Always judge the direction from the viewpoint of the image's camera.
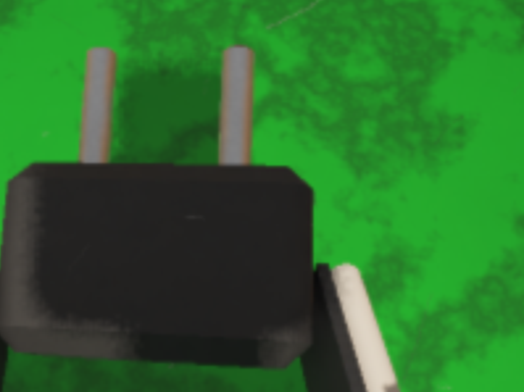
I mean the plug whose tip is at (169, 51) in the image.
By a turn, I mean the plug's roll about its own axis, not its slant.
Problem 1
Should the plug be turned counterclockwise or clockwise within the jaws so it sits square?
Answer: clockwise

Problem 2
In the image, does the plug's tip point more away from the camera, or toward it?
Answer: away
